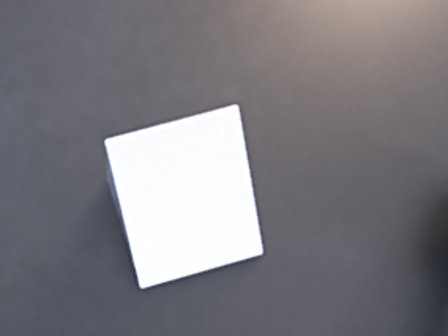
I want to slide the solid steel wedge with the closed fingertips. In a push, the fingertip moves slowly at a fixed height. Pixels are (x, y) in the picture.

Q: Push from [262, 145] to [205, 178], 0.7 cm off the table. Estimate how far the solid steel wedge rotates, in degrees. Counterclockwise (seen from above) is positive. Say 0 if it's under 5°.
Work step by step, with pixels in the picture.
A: In the picture, it goes mostly left.
The center of mass is at [180, 189]. Projected to the push's height, it's at [178, 195].
The push's line passes through the center of mass.
Pushing left, through the center of mass, slides it with almost no turn.
Answer: 0
